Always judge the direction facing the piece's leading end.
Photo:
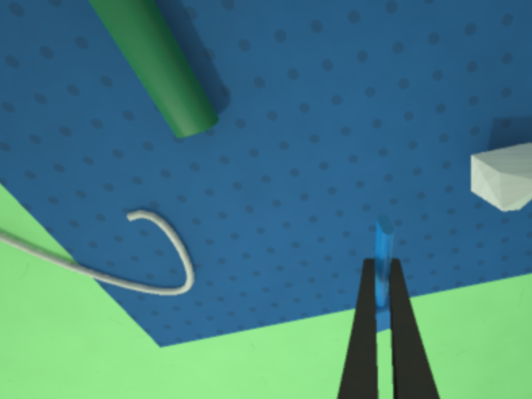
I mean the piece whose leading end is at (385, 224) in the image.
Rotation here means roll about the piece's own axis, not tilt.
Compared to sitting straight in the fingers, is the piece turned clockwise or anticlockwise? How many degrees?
Anticlockwise, 19 degrees
